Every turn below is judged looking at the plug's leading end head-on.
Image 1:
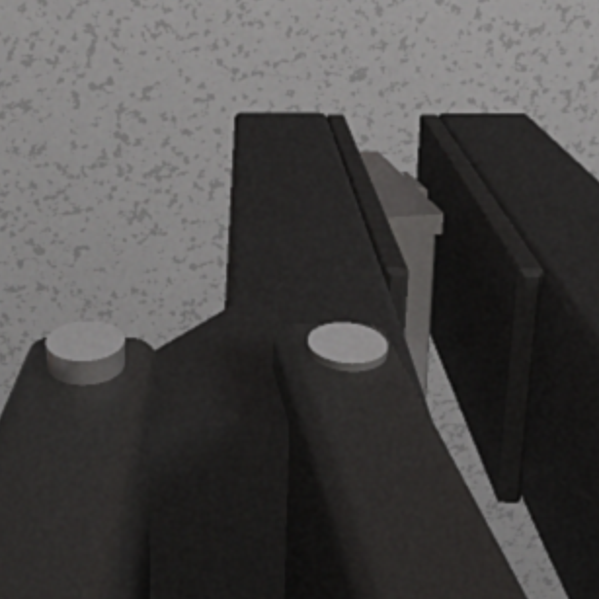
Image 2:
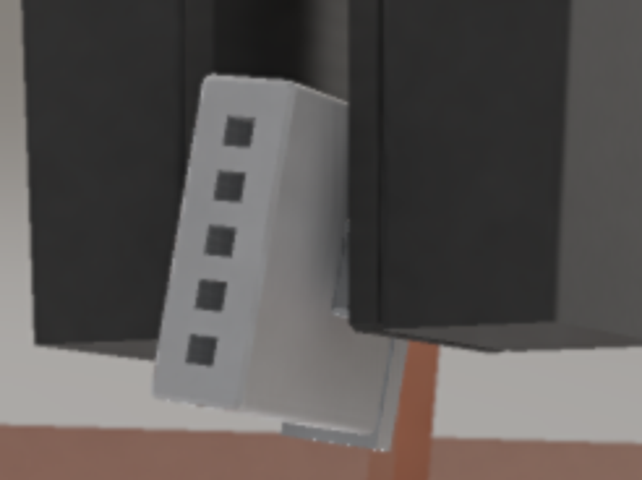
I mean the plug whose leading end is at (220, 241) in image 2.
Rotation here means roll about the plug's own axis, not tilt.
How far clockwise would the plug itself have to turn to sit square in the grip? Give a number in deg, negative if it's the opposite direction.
-9

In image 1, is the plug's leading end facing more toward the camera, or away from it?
Away

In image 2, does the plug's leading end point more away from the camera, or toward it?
Toward
